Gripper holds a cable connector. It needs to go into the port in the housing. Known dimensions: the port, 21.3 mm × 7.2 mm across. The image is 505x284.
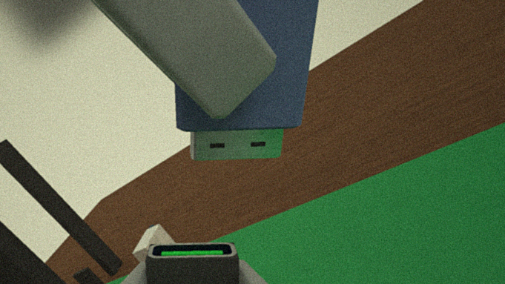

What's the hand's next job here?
Tilt the cable connector's rear end 13° to the far side, pivoting on its tip. Twist it 2° clockwise, as seen from its rear end. Move the cable connector 10.7 mm left and 4.4 mm to the far side. Then guide it straight in.

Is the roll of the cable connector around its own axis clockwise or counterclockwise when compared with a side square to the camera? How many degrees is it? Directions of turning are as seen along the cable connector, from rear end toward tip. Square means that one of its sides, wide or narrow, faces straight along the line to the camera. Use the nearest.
counterclockwise, 10°

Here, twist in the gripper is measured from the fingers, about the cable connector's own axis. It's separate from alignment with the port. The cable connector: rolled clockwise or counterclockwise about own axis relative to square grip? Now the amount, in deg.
counterclockwise, 2°
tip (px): (234, 154)
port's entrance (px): (192, 249)
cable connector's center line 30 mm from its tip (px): (241, 6)
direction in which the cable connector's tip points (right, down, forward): [0.02, 0.88, 0.48]

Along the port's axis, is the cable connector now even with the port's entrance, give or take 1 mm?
no
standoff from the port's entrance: 26.4 mm
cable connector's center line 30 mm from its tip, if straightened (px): (236, 11)
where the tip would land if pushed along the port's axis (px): (232, 257)
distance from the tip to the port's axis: 11.6 mm
